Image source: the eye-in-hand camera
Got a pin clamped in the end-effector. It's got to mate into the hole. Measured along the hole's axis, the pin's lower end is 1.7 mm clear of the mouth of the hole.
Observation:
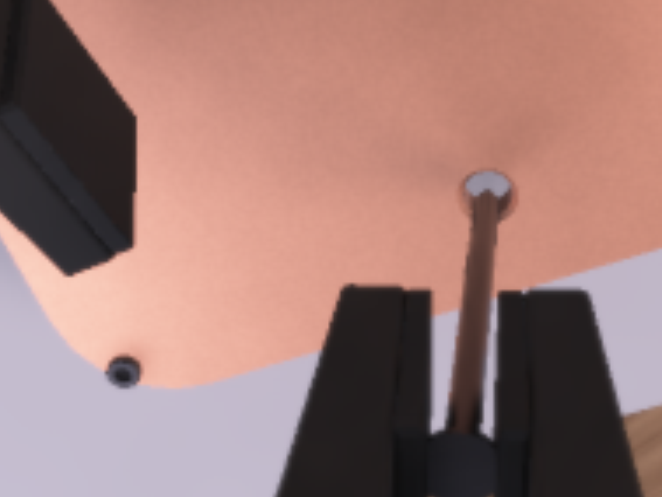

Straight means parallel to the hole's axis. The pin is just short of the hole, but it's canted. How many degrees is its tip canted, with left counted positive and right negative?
-2°
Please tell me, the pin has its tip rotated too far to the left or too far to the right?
Too far to the right.
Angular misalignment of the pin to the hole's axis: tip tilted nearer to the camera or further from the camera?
further
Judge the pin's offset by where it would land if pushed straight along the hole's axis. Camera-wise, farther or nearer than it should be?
Nearer
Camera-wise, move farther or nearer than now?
Farther
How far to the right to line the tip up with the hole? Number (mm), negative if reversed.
0.0
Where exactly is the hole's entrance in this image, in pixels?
(487, 196)
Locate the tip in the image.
(487, 190)
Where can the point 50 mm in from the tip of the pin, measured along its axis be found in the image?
(465, 406)
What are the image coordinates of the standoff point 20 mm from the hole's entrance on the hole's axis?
(488, 284)
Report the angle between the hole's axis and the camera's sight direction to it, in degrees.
27°
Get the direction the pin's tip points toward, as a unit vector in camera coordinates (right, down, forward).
[0.05, -0.38, 0.92]
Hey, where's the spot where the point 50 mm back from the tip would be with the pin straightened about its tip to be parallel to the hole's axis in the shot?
(489, 459)
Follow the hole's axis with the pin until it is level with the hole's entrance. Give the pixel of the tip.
(487, 183)
